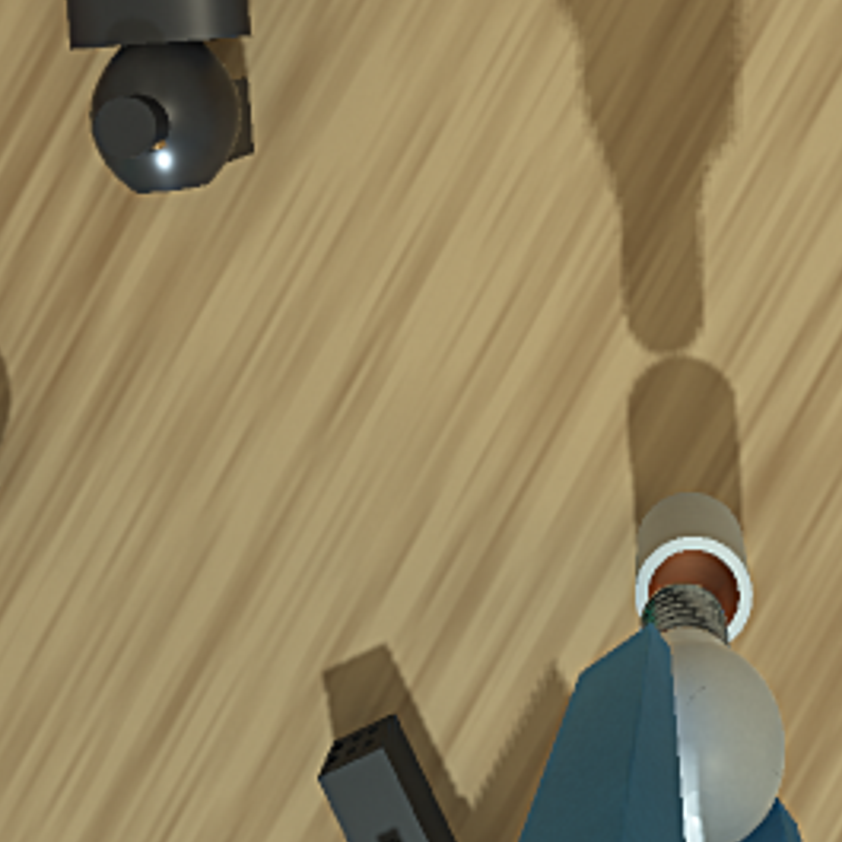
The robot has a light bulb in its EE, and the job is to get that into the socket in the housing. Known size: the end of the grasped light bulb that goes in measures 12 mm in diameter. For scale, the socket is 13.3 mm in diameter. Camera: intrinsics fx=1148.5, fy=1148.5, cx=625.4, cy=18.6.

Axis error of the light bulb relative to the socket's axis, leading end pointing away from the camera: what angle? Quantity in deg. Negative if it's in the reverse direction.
0

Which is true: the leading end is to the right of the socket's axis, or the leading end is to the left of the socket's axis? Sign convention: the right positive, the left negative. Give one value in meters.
-0.0018

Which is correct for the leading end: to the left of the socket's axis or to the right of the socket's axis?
Left

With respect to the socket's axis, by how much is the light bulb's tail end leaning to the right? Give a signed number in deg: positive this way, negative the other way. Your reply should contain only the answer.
1

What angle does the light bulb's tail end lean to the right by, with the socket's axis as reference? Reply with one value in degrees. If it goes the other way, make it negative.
1

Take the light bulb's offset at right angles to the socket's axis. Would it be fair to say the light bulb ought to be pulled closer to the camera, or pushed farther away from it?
pushed

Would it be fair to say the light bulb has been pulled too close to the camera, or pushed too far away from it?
pulled

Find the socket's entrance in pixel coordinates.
(693, 595)

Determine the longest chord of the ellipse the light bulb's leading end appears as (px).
85 px

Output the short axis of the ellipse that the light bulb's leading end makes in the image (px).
84 px

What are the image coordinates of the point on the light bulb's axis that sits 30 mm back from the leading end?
(696, 770)

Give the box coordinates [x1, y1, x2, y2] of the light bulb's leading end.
[639, 581, 724, 665]

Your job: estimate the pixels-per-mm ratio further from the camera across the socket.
7.0

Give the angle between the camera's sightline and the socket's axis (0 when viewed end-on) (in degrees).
27 degrees

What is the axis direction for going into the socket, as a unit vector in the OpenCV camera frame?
[0.02, 0.00, 1.00]

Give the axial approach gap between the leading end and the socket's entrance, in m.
0.0094 m

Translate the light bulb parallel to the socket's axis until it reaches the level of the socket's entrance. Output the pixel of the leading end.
(680, 589)

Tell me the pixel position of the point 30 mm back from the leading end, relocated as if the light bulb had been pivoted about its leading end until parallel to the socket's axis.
(689, 769)

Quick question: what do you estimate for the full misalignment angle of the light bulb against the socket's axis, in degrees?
1 degree
